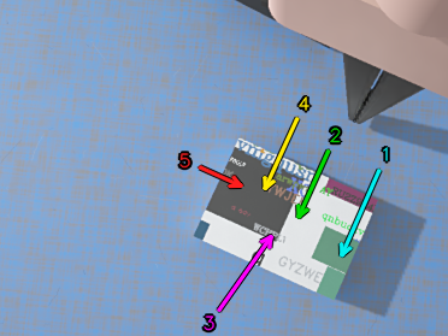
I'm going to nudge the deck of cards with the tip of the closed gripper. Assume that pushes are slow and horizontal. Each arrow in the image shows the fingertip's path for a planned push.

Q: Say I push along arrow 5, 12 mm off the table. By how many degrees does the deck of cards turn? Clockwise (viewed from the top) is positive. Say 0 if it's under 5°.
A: 0
